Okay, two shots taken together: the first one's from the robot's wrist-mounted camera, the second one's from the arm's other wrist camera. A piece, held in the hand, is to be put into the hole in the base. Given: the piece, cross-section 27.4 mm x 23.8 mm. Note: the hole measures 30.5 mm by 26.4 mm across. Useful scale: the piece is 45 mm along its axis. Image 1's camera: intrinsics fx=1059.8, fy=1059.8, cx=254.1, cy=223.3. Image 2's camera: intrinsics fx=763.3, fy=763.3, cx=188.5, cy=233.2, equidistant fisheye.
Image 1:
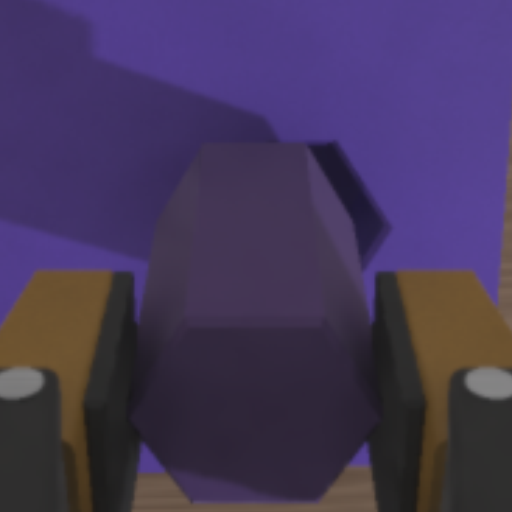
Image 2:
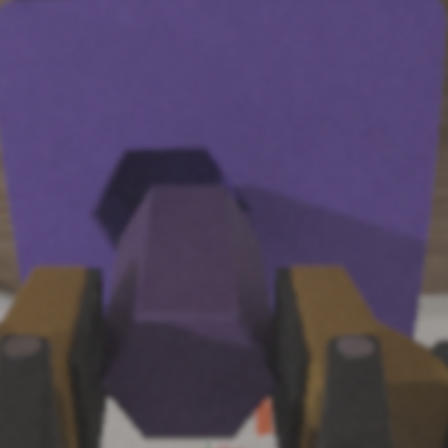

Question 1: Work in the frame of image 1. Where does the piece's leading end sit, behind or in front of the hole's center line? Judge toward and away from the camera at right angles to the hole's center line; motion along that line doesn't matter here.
in front

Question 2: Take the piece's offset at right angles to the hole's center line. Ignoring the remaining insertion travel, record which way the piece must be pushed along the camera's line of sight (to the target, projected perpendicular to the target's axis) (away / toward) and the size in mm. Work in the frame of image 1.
Away, 4.0 mm

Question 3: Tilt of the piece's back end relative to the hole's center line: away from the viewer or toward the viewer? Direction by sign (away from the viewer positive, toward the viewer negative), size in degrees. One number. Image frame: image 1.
0

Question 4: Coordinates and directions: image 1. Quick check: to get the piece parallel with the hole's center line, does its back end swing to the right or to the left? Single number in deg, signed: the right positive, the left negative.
0

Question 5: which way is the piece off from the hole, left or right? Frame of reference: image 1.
left
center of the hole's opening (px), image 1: (280,231)
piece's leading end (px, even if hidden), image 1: (254,219)
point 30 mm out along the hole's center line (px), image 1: (285,347)
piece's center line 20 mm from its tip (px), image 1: (254,292)
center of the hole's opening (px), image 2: (170,213)
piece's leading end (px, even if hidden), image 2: (188,239)
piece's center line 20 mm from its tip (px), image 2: (188,292)
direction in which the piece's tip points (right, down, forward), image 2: [0.00, -0.45, 0.89]
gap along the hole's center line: 3.6 mm
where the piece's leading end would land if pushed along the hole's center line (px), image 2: (188,231)
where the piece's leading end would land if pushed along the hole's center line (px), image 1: (254,207)

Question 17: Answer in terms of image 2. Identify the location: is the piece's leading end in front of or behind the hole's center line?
behind

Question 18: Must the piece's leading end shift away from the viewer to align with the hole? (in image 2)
no
